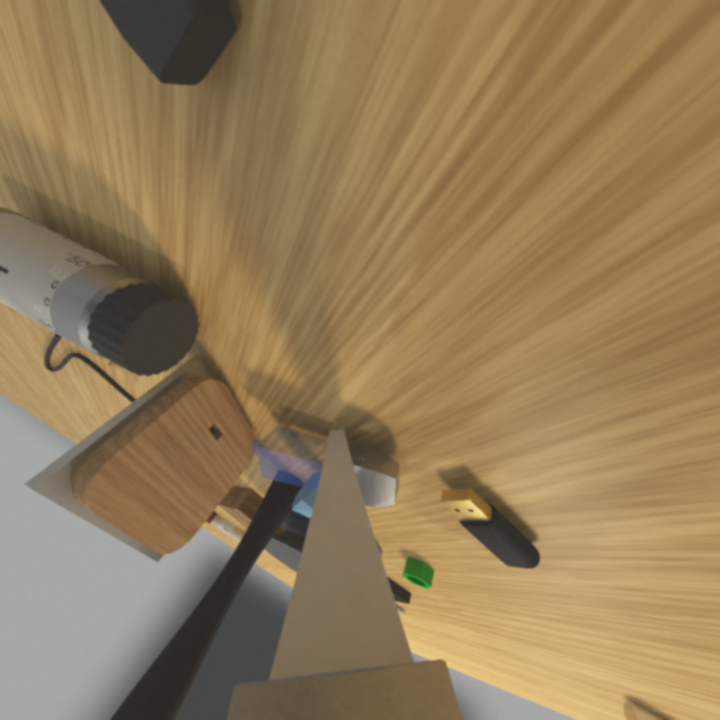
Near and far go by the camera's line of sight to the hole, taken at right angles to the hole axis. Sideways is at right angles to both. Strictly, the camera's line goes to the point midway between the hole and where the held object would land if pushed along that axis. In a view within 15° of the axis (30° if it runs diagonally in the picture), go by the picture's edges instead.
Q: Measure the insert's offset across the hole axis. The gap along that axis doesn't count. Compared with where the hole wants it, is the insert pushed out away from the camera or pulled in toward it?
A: Pushed out
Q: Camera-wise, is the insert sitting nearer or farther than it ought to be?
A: farther
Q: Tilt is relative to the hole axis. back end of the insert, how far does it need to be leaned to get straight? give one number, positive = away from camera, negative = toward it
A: -2°
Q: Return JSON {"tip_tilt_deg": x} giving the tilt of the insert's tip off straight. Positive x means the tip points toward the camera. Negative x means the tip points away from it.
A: {"tip_tilt_deg": 2}
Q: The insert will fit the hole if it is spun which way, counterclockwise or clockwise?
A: counterclockwise
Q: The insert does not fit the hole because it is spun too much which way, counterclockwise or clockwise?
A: clockwise
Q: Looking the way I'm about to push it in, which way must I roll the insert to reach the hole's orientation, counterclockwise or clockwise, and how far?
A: Counterclockwise, 18°.
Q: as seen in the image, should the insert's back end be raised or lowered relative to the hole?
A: it should be lowered.
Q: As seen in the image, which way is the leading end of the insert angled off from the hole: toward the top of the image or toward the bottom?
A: bottom
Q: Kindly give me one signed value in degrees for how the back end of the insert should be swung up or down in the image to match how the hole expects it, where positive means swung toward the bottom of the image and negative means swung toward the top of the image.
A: +4°
